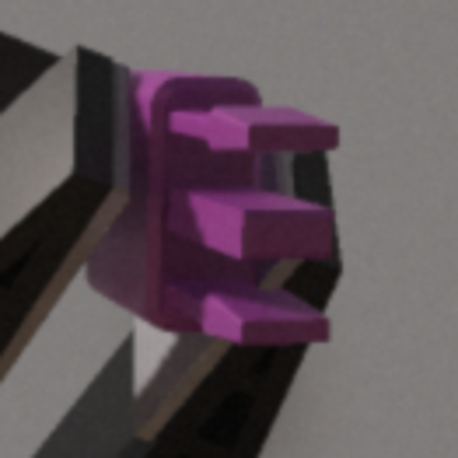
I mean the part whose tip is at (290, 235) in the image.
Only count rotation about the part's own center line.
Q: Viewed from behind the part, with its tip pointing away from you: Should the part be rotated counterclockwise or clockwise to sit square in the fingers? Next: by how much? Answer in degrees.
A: Counterclockwise, 20 degrees
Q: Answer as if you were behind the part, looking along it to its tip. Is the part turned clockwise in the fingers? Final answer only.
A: Yes
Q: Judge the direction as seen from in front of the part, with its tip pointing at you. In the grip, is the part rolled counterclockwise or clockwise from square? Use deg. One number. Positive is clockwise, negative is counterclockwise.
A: -20
